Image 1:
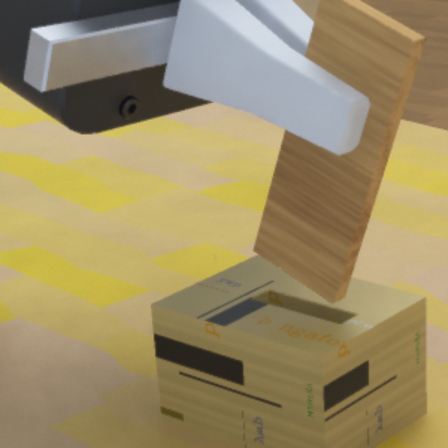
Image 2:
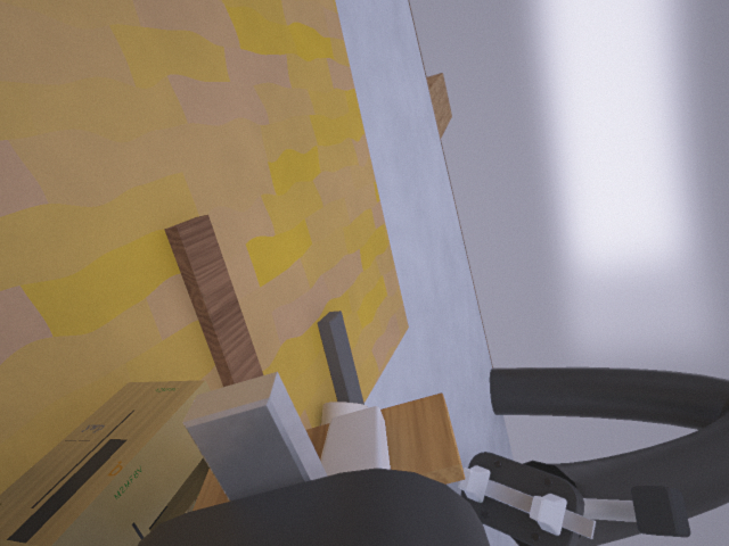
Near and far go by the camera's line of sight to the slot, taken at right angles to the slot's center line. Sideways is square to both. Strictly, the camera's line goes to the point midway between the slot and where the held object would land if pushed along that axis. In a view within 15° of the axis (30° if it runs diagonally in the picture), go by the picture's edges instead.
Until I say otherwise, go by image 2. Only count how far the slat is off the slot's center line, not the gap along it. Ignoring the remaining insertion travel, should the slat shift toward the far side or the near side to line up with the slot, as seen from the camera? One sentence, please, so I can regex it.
It should shift toward the far side.

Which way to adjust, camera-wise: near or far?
Far.

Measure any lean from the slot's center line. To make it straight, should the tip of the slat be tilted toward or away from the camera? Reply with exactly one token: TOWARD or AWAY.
AWAY

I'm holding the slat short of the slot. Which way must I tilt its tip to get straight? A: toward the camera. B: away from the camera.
B

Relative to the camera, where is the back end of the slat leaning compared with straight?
Away from the camera

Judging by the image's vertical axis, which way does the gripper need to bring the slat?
Up

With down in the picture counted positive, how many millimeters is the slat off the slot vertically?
1 mm

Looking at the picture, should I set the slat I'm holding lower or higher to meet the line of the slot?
higher

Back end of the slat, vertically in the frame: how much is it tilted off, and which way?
17°, up
